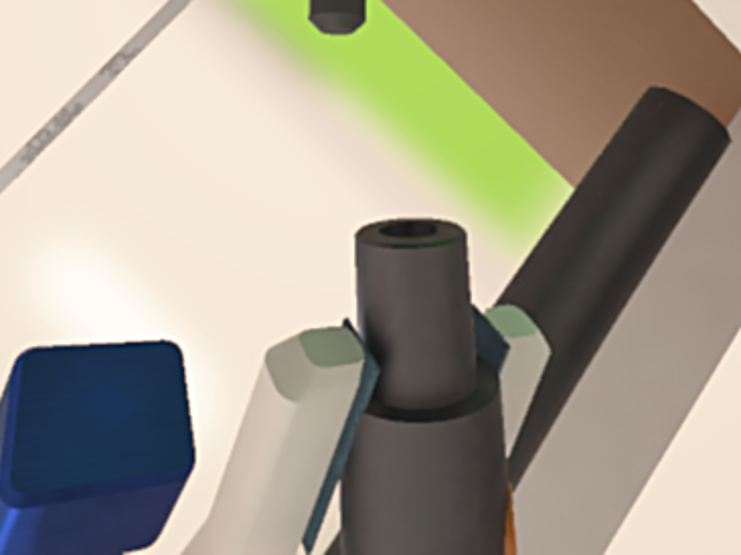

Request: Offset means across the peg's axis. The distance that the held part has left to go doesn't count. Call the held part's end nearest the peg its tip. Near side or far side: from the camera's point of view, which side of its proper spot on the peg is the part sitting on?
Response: Far side
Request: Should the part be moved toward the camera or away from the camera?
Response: toward the camera
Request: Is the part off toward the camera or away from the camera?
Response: away from the camera
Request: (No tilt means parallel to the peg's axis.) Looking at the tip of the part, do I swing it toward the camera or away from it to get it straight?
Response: Away
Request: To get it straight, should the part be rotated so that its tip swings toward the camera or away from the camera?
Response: Away from the camera
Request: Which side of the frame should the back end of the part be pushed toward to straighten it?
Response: Left
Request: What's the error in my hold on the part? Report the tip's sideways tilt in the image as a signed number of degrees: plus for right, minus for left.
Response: -4°
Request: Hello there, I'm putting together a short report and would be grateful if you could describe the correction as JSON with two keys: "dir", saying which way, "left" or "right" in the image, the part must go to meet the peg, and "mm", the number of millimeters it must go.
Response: {"dir": "left", "mm": 7.5}
